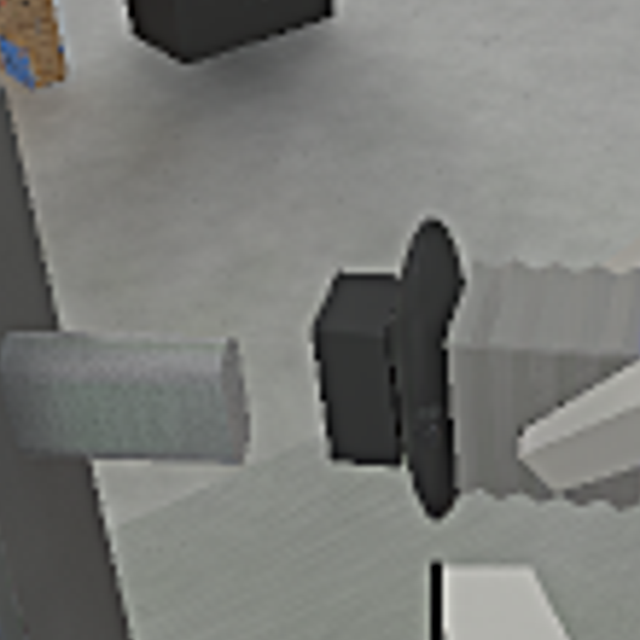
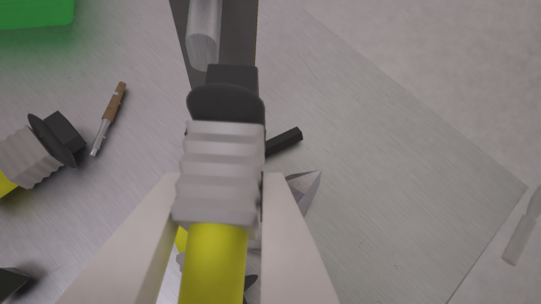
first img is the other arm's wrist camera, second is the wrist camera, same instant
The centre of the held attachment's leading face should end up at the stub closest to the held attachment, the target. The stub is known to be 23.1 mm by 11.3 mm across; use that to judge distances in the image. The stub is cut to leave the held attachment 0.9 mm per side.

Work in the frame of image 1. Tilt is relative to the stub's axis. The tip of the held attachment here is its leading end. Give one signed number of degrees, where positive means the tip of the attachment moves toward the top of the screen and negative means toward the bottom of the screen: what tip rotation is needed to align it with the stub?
-2.2
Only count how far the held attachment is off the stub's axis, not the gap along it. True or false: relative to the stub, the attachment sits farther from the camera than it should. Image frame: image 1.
True
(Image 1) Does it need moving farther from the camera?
No.
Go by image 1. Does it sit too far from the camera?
Yes.
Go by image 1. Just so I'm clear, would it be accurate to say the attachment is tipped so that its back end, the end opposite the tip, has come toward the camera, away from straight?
Yes
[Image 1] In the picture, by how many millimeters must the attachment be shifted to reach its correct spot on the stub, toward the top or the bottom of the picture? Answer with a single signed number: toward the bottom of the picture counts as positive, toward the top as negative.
+6 mm
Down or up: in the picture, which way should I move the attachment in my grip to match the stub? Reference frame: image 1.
down
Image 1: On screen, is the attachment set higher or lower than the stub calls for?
higher
